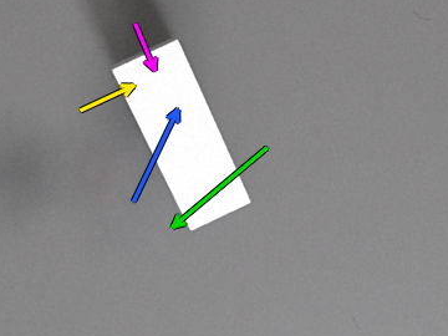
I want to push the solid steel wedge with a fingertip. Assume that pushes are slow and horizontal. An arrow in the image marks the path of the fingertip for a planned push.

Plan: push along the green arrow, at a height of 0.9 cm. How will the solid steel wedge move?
It slides, and turns clockwise by about 40° (seen from above).
